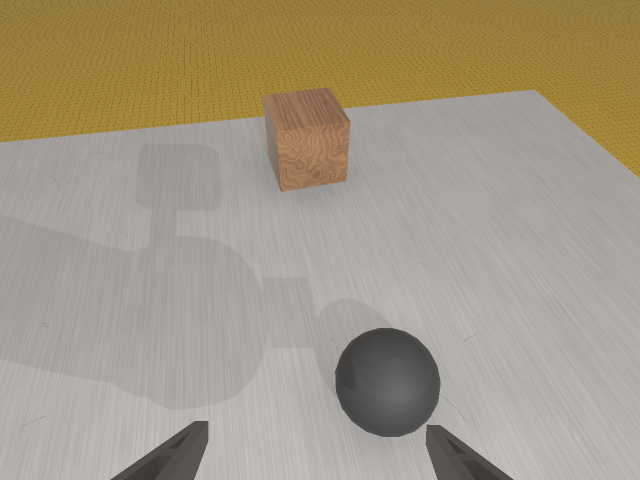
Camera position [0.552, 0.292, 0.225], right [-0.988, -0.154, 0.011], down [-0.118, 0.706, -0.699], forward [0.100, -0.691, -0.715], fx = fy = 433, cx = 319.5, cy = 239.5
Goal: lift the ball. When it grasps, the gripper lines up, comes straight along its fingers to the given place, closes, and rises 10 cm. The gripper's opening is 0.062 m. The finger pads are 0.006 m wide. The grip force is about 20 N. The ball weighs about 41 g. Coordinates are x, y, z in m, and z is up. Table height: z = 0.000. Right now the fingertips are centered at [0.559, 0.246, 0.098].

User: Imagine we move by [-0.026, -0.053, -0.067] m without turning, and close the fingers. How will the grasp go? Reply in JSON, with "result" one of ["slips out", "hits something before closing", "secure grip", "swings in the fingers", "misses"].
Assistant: {"result": "secure grip"}

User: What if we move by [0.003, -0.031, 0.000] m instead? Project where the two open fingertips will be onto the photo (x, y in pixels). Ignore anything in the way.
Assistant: [231, 335] and [416, 338]

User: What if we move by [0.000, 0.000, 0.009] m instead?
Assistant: [202, 417] and [432, 421]
